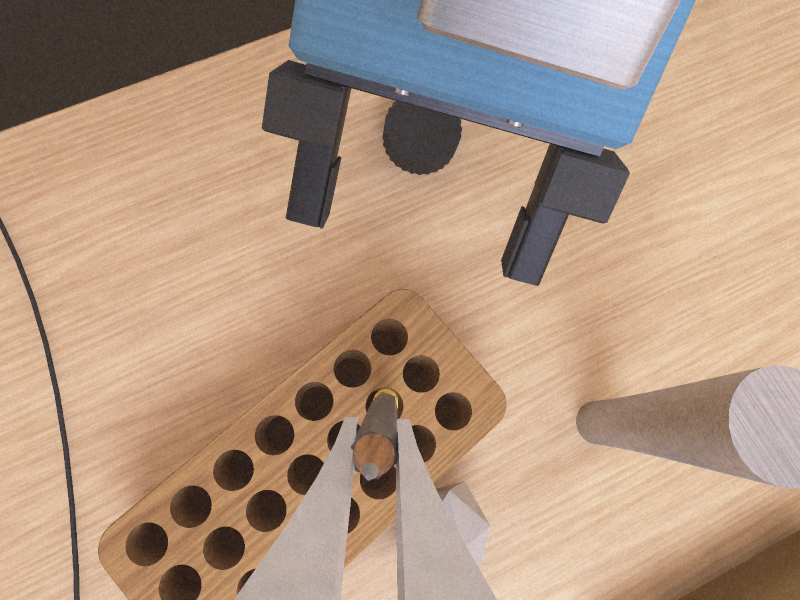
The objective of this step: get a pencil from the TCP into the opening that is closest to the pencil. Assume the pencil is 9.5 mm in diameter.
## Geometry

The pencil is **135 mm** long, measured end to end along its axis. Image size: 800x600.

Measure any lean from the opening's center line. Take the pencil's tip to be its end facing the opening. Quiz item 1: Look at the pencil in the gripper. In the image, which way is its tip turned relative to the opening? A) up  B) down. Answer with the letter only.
A
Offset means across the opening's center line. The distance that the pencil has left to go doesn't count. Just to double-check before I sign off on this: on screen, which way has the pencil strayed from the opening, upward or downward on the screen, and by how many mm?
Upward, 2 mm
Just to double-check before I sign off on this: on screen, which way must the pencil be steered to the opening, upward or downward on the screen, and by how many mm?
Downward, 2 mm
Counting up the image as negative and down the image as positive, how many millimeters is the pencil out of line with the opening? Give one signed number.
-2 mm
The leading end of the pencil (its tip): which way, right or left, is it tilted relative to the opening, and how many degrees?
Right, 5°
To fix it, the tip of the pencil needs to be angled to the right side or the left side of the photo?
It needs to be angled to the left side.
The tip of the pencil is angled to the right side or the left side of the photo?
It is angled to the right side.
